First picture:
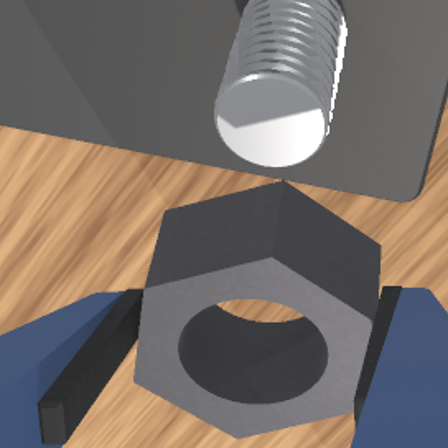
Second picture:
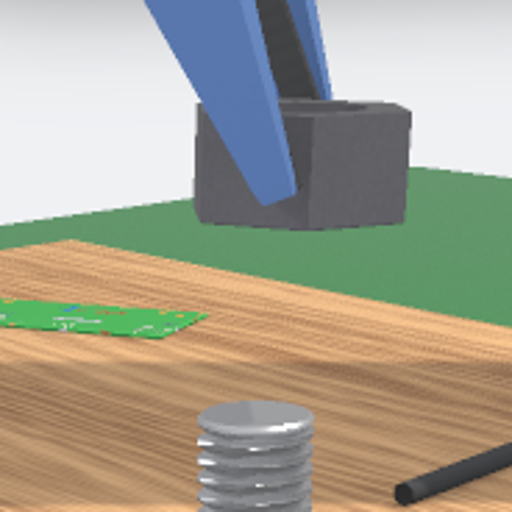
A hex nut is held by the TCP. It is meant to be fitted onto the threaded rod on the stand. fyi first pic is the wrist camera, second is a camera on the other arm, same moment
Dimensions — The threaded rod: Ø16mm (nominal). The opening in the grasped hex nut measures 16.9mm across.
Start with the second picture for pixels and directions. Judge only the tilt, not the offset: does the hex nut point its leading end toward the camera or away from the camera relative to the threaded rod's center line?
Toward
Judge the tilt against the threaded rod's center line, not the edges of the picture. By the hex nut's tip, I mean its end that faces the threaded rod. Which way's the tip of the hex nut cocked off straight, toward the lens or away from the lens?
Toward
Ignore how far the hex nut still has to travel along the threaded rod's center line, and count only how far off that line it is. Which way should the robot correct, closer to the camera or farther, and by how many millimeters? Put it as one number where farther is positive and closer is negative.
-1.7 mm
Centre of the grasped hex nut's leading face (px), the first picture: (266, 272)
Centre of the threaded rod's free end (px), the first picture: (270, 123)
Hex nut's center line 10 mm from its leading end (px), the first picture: (257, 330)
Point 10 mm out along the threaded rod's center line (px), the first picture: (260, 167)
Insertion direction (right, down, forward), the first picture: [-0.01, -0.58, 0.81]
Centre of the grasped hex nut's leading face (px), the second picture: (295, 216)
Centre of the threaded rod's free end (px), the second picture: (255, 413)
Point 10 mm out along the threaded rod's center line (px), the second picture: (256, 339)
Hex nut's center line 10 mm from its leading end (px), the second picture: (299, 136)
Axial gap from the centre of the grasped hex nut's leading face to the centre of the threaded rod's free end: 25.6 mm
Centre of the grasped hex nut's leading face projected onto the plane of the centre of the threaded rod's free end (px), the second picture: (291, 410)
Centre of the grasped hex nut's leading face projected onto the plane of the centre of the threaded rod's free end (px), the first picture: (292, 149)
